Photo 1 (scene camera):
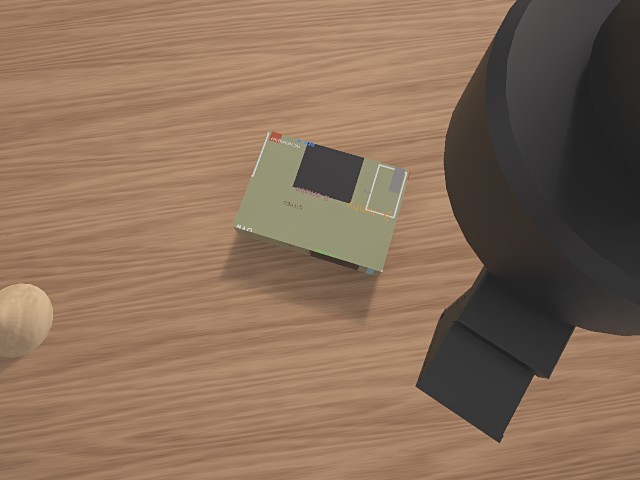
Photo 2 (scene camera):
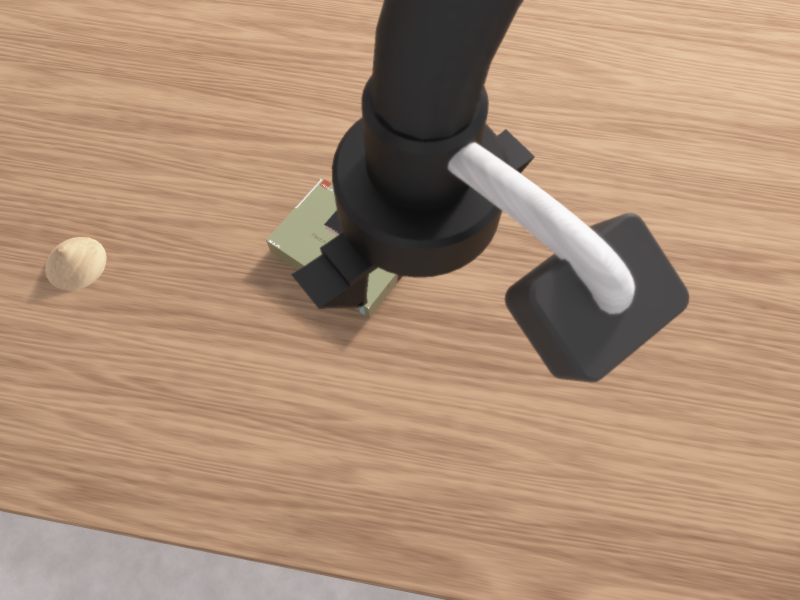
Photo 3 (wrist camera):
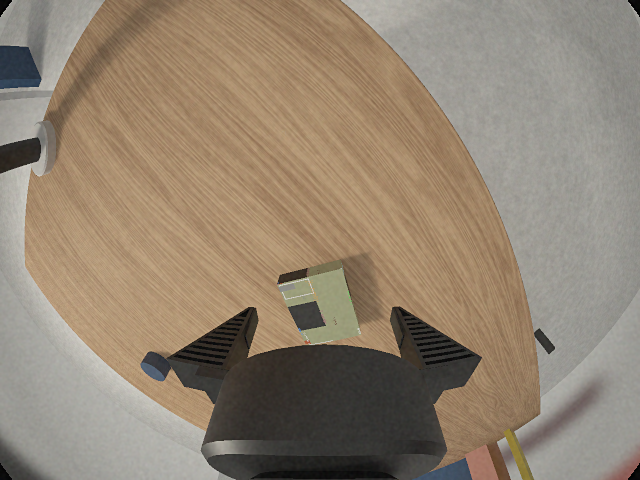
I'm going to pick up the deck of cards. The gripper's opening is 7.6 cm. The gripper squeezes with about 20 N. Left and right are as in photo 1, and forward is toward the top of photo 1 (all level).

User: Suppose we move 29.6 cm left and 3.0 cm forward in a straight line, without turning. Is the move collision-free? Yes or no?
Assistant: Yes
